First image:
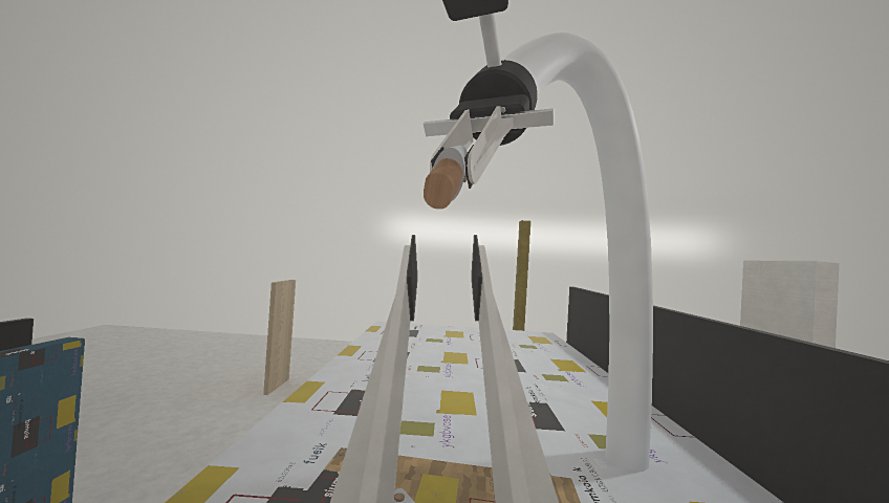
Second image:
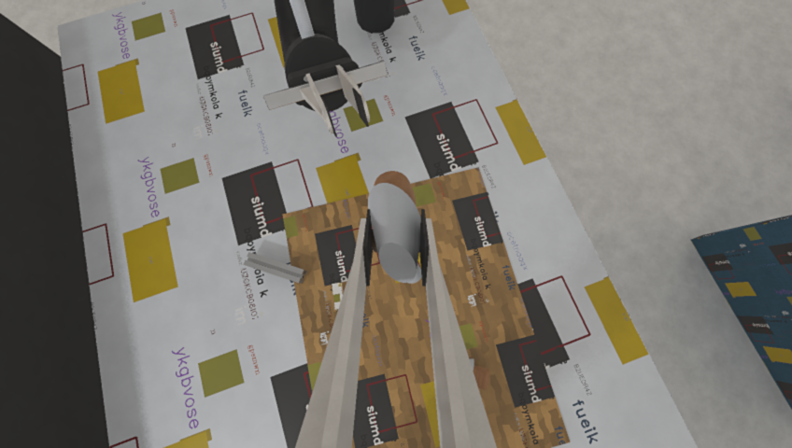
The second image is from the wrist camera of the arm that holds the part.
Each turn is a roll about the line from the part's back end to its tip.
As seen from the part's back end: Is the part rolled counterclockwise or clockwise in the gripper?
counterclockwise
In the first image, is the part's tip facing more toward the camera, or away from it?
toward
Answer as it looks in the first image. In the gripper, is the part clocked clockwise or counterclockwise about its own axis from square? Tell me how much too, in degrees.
21 degrees clockwise
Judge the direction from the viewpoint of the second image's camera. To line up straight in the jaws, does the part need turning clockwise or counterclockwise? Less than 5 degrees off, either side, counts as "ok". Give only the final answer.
clockwise
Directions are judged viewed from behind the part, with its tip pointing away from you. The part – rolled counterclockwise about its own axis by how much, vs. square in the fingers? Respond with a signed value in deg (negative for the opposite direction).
21
